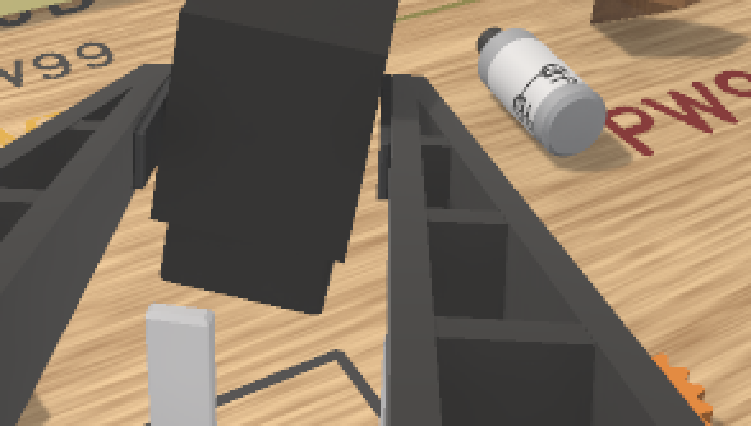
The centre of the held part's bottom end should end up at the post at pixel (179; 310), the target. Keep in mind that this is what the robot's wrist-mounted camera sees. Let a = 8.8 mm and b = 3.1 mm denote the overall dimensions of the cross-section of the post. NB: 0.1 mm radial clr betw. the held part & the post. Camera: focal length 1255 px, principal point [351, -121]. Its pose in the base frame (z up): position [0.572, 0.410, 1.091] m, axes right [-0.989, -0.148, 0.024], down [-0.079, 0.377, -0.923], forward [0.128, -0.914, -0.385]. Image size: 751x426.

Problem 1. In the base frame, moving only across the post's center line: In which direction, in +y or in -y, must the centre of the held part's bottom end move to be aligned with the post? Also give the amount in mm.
-y, 4 mm
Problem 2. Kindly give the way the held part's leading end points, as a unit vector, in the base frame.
[0.14, 0.09, -0.99]
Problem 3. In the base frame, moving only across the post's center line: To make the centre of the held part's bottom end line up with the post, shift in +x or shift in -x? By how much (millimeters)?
+x, 11 mm
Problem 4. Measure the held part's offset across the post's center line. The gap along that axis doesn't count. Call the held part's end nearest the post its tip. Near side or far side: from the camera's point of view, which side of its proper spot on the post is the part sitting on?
Near side
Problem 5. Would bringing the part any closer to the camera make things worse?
Yes
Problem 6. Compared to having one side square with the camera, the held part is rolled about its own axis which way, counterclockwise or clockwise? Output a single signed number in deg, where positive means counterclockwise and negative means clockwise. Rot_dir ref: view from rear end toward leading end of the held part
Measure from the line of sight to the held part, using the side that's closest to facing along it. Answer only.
-6
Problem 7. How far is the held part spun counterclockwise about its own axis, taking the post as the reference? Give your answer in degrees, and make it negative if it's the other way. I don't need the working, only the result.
1
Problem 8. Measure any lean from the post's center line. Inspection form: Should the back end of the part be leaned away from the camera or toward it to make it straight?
The back end should be leaned 3° toward the camera.
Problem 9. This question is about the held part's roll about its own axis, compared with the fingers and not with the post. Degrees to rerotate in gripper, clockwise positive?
-5°
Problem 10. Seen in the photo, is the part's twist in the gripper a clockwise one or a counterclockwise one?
It's a clockwise twist.
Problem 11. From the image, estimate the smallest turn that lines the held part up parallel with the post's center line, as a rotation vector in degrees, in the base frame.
[-5, 8, 0]
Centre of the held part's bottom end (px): [250, 264]
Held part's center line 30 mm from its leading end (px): [289, 46]
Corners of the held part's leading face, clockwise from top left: [186, 215], [337, 249], [321, 318], [157, 281]
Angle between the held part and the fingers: 79 deg
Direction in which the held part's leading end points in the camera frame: [-0.17, 0.93, 0.32]
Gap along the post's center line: 13 mm
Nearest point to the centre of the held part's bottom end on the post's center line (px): [176, 231]
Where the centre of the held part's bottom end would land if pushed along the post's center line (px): [251, 344]
